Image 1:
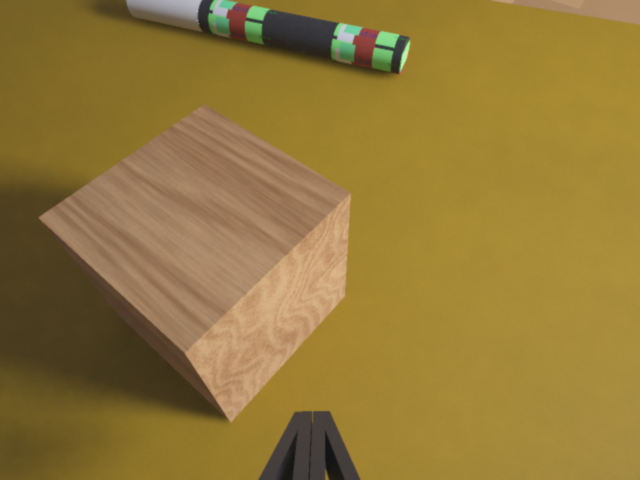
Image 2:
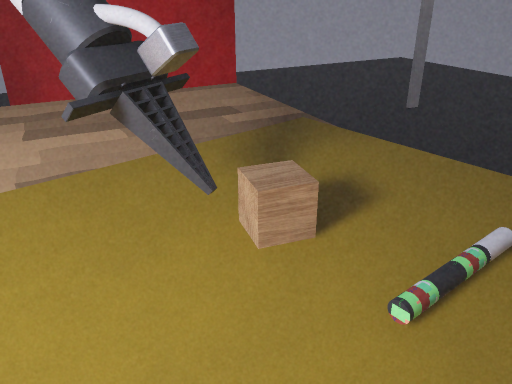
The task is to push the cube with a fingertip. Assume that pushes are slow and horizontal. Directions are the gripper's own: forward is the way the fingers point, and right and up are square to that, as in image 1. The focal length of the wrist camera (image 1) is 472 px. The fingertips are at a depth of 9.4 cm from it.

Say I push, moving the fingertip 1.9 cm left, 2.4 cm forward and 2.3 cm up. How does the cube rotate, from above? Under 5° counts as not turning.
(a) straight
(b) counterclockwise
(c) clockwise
a

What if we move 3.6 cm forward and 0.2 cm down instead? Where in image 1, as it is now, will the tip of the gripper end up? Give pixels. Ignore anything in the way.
[315, 357]

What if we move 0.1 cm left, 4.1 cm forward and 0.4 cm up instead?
[310, 328]
